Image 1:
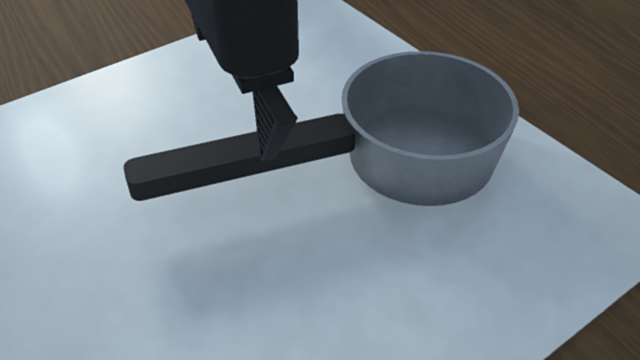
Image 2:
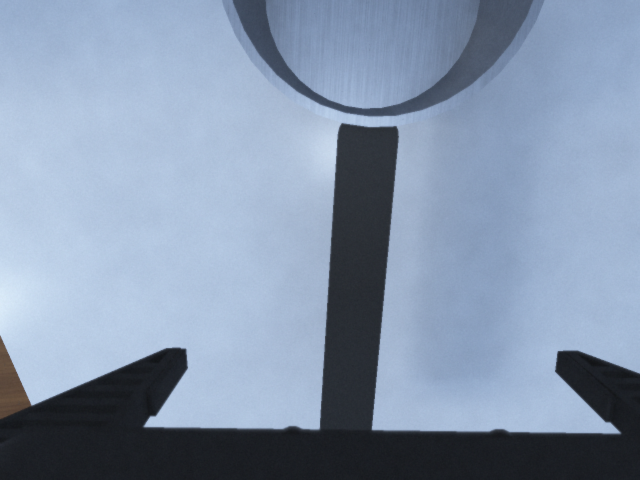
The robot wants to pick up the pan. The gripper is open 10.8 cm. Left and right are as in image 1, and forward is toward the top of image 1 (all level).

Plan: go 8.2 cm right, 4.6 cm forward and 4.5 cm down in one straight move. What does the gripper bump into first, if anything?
The pan
